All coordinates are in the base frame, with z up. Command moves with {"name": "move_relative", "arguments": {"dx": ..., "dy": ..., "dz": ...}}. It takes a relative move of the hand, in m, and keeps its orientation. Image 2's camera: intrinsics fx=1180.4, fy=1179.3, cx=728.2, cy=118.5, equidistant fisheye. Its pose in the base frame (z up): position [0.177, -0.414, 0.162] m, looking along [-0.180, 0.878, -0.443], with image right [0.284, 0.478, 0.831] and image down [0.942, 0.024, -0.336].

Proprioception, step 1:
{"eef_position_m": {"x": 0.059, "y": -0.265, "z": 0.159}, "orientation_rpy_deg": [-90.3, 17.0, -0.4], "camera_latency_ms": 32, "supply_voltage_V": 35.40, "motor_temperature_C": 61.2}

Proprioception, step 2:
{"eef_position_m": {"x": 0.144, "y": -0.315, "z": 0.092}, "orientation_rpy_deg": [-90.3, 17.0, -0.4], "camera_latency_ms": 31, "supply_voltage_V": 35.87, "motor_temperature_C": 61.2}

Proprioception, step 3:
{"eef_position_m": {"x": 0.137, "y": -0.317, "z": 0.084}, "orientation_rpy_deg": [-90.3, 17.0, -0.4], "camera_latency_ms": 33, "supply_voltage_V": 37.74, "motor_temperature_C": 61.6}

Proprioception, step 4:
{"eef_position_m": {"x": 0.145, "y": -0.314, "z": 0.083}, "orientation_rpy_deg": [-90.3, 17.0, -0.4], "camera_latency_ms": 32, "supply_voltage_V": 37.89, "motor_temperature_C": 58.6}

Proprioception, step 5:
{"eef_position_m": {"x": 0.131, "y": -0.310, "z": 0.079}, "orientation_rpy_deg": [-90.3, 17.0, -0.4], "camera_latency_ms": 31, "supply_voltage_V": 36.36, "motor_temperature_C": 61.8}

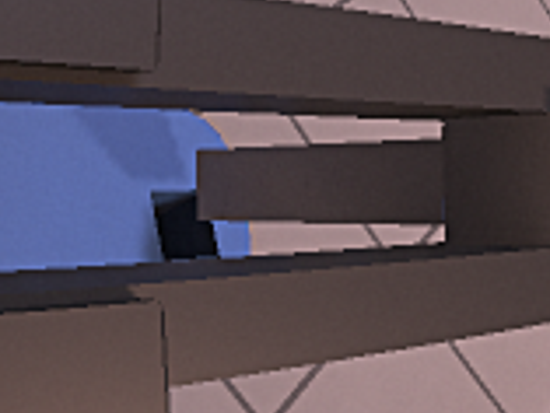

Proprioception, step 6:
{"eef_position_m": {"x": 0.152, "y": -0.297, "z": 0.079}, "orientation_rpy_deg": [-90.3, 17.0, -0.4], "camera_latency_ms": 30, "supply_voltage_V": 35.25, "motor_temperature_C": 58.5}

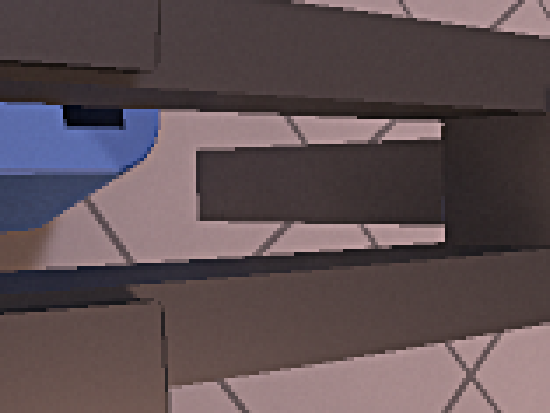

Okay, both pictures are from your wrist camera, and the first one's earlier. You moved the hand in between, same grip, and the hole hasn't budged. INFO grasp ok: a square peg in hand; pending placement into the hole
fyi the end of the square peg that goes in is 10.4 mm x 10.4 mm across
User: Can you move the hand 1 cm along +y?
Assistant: {"name": "move_relative", "arguments": {"dx": 0.000, "dy": 0.010, "dz": 0.000}}
